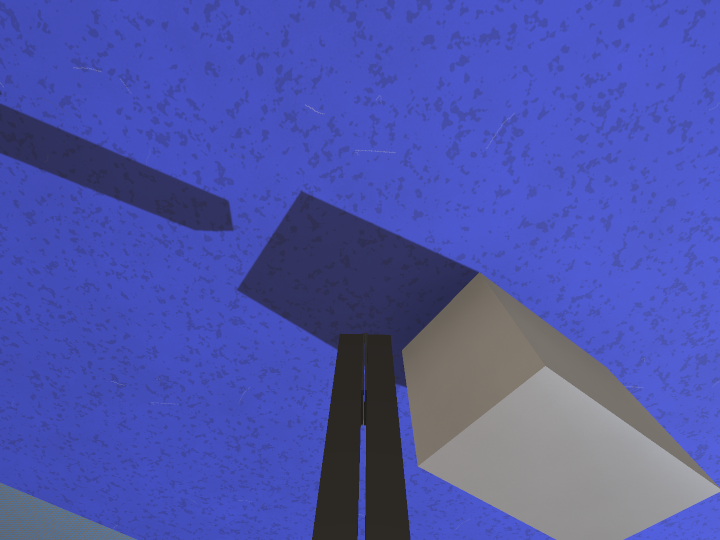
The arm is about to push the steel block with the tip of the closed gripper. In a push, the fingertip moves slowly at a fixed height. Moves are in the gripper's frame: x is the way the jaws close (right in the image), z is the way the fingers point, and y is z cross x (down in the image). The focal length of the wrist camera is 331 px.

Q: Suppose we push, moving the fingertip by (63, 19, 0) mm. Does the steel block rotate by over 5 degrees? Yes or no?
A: Yes

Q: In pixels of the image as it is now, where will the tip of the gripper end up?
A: (530, 394)

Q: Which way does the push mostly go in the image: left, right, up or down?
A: right
